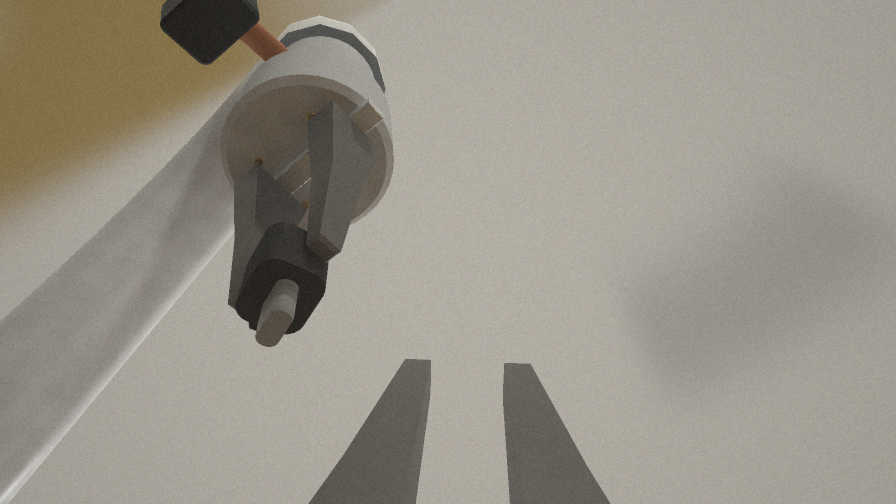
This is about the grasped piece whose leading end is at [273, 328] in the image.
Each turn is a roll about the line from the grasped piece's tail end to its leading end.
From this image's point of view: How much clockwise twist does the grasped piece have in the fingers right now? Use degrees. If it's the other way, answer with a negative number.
-19
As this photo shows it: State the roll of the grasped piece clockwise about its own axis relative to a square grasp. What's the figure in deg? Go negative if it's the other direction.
-19
